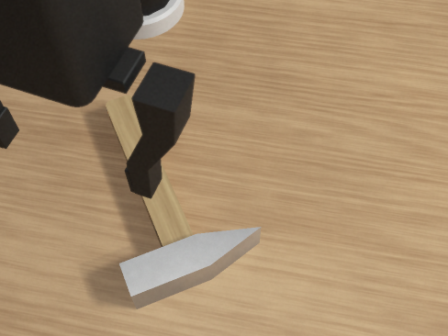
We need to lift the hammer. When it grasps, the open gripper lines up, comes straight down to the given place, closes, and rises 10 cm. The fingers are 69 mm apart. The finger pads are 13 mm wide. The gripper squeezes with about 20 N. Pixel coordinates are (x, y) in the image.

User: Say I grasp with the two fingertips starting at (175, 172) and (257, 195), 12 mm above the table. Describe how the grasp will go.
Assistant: A finger hits the hammer on the way in.
